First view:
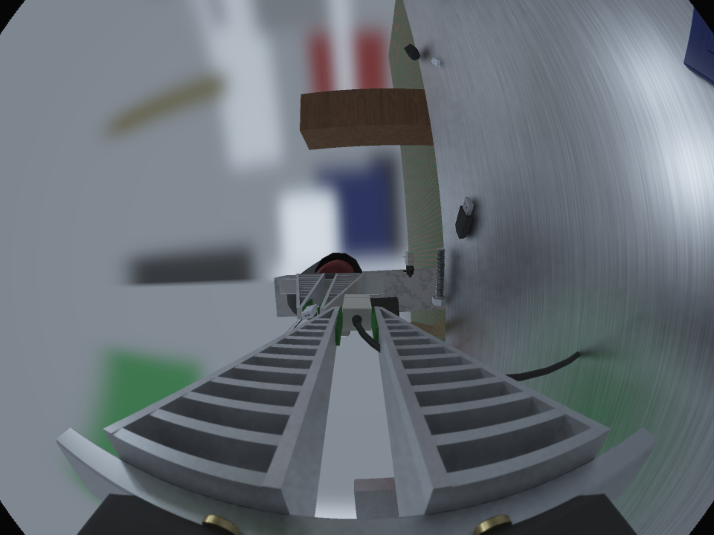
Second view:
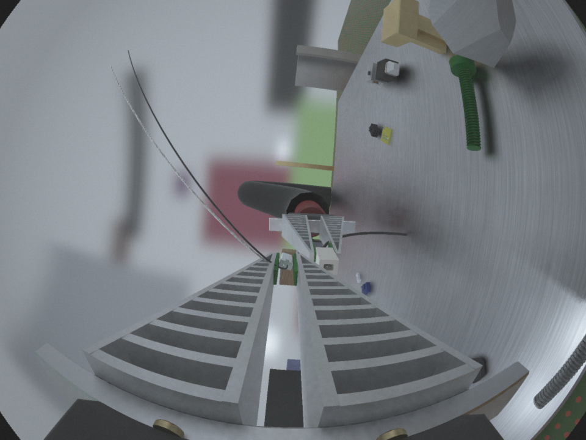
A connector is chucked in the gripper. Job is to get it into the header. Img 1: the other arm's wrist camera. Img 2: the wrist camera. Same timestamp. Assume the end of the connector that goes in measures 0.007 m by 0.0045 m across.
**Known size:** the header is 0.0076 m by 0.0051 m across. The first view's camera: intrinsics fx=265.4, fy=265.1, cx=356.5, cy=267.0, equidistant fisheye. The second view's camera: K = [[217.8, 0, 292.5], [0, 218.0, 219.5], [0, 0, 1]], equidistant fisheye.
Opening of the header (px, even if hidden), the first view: (357, 303)
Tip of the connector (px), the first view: (307, 315)
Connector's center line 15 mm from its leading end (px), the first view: (311, 309)
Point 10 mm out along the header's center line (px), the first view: (357, 299)
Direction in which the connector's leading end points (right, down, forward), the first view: [-0.02, 0.09, -1.00]
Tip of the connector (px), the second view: (286, 256)
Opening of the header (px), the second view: (328, 267)
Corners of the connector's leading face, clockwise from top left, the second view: (282, 252), (292, 255), (289, 260), (280, 257)
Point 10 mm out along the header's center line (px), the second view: (330, 272)
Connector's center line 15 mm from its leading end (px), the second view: (286, 263)
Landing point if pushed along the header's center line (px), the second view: (286, 254)
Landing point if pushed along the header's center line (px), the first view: (306, 317)

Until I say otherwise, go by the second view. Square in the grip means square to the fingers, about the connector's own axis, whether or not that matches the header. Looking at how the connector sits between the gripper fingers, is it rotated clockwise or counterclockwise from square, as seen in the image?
Clockwise

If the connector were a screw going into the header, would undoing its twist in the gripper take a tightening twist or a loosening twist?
It would take a loosening twist of 16 degrees.

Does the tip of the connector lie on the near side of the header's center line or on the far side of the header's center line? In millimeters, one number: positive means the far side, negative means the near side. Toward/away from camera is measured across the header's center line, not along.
-15

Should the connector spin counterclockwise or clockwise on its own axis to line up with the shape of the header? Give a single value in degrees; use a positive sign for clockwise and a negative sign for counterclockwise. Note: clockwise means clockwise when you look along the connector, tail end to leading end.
-17

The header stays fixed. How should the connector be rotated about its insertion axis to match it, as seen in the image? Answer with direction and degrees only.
counterclockwise 17 degrees

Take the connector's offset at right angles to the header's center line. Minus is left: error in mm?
-29 mm

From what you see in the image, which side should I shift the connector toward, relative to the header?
The right

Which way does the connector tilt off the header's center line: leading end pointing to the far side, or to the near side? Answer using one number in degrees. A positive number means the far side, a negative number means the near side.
3

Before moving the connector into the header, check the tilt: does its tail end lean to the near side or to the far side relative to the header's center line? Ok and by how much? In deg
Near side, 3°

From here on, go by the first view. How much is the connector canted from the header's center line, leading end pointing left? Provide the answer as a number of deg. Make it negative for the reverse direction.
2

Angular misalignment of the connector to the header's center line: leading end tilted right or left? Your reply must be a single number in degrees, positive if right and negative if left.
-2
